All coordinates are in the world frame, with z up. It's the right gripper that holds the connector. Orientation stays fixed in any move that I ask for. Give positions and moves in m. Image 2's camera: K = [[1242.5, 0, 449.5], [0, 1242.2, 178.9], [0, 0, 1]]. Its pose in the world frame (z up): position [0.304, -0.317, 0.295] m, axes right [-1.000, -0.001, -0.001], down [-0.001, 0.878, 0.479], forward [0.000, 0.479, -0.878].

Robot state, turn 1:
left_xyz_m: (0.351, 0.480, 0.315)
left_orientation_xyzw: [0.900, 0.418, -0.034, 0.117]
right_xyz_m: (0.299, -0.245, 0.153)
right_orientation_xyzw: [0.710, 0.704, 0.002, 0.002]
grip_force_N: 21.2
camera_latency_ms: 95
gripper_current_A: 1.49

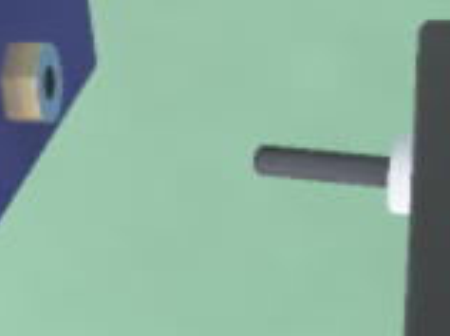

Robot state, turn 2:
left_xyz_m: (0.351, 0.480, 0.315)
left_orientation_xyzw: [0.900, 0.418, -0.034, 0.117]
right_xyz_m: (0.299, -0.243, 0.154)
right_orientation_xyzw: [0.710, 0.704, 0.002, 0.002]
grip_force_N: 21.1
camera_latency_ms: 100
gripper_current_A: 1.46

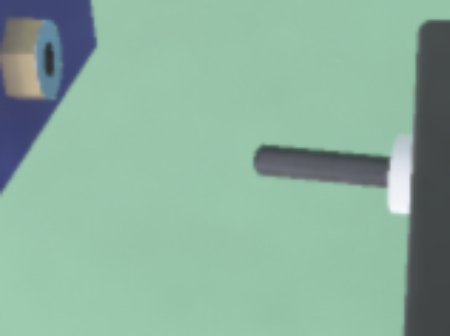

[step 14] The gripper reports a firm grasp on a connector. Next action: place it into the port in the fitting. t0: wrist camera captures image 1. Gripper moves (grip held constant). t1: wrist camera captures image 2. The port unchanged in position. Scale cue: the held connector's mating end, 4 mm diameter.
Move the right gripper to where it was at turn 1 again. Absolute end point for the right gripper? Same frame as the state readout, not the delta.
(0.299, -0.245, 0.153)

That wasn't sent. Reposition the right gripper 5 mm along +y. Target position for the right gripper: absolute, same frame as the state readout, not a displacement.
(0.299, -0.238, 0.154)
